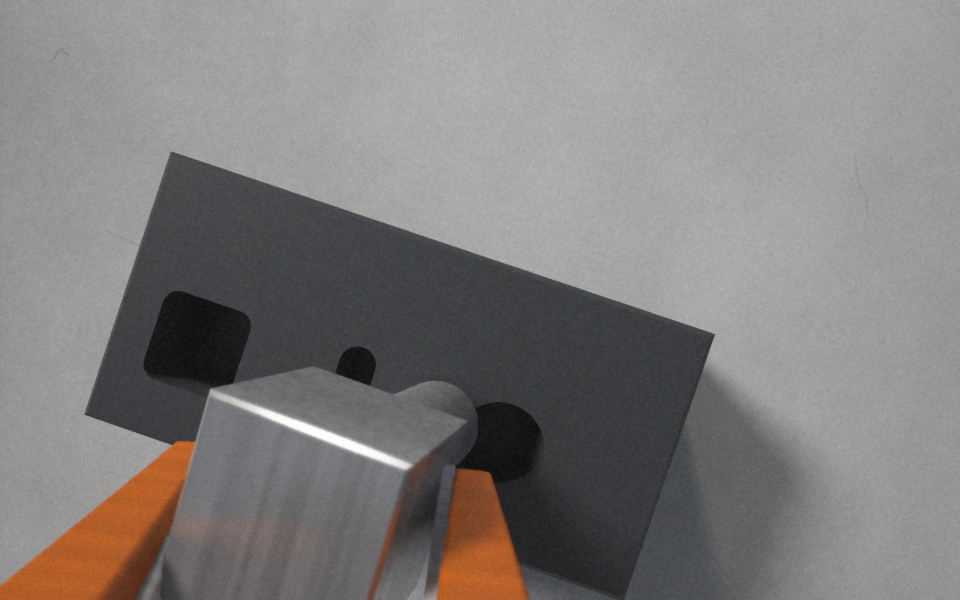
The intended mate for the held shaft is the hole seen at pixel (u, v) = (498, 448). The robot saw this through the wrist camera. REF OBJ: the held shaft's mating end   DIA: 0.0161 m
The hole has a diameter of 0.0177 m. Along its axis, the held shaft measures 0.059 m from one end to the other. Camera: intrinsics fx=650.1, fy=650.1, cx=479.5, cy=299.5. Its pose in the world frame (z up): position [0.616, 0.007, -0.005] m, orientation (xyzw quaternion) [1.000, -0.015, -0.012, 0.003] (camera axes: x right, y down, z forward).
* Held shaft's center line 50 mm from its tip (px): [314, 507]
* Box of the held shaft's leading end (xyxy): [395, 380, 477, 466]
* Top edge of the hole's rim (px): [498, 402]
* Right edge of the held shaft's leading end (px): [478, 425]
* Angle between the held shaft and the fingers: 40°
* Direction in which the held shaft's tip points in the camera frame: [0.20, 0.00, 0.98]
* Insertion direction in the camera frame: [0.02, -0.01, 1.00]

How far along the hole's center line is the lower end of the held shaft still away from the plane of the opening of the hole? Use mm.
Hard to tell when looking along the axis: about 0 to 6 mm. A side view would help.
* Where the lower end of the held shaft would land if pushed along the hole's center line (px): [437, 420]

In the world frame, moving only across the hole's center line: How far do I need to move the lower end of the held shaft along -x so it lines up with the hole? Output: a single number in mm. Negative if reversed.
-11

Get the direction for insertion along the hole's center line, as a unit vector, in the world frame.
[0.00, 0.00, -1.00]

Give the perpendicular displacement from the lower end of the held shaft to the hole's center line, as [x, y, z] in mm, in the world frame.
[11.4, -5.5, 0.0]

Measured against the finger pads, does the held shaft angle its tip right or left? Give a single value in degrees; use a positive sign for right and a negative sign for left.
10

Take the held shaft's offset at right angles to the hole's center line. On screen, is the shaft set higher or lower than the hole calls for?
higher

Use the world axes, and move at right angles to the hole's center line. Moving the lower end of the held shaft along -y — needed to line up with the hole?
Yes

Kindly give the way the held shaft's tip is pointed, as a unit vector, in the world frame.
[0.18, -0.01, -0.98]

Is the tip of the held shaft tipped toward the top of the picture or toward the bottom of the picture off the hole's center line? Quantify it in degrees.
0°

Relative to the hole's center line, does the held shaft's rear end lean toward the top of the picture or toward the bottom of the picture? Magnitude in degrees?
0°
